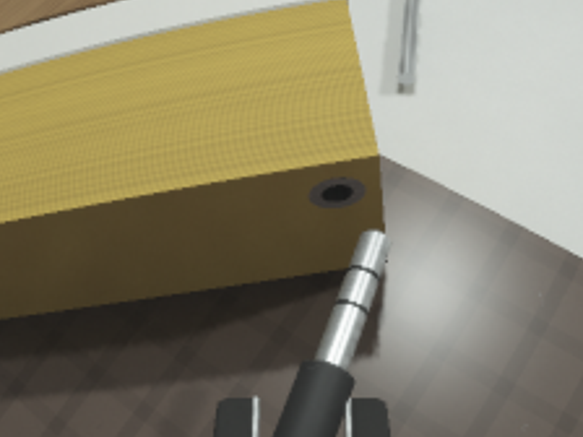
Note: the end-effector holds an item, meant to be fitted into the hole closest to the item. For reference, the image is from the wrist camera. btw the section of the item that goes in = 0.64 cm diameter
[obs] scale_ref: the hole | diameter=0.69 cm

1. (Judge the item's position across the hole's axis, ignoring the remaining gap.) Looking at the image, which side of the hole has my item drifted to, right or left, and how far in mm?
Right, 6.6 mm

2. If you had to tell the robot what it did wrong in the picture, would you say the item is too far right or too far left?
I'd say it's too far right.

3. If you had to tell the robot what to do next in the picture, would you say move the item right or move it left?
I'd say move it left.

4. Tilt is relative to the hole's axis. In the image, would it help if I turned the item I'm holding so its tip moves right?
No

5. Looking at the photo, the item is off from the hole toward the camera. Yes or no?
Yes

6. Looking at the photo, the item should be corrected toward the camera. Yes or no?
No

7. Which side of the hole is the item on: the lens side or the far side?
the lens side

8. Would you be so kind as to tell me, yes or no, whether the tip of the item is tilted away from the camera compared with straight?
Yes
